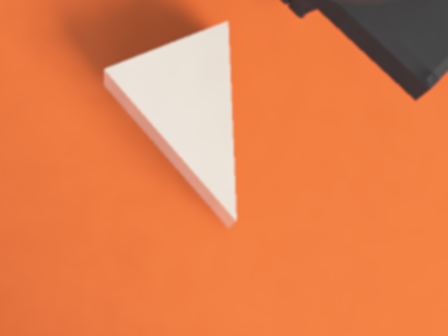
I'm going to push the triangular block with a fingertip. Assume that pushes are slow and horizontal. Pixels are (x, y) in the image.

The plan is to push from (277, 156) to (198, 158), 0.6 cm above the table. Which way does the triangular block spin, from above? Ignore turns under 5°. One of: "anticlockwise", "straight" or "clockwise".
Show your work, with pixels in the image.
In the image, it goes mostly left.
The center of mass is at (186, 110). Projected to the push's height, it's at (185, 115).
The push's line passes below the center of mass.
Pushing left, below the center of mass, turns it clockwise.
Answer: clockwise
